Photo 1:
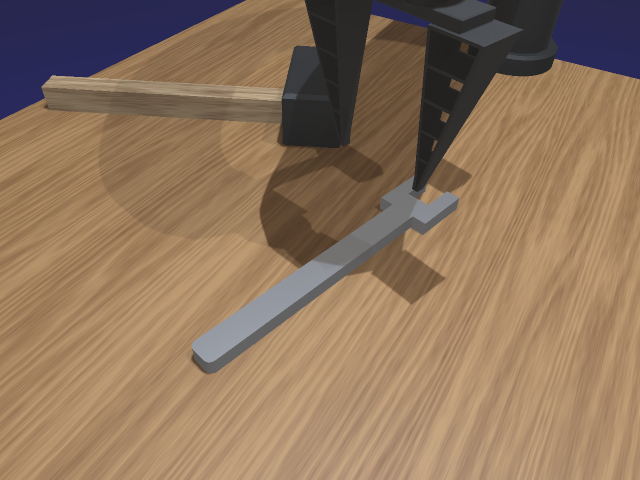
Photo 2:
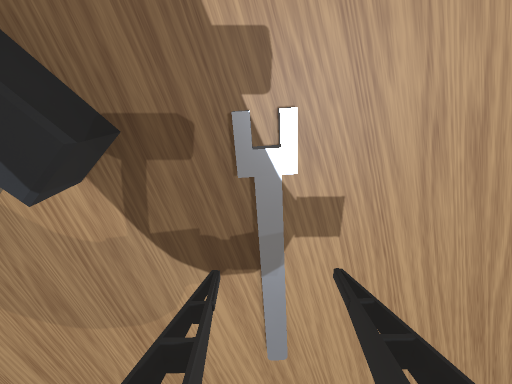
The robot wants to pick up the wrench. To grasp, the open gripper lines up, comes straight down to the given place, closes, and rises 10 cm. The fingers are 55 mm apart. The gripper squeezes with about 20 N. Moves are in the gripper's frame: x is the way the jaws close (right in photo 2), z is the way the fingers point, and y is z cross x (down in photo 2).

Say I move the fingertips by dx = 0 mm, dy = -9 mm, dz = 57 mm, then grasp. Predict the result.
It's held firmly, and lifts cleanly.

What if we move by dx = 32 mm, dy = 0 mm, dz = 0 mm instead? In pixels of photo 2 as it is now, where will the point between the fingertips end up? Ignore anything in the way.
(341, 272)

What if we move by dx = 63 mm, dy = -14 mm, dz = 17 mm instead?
(393, 229)
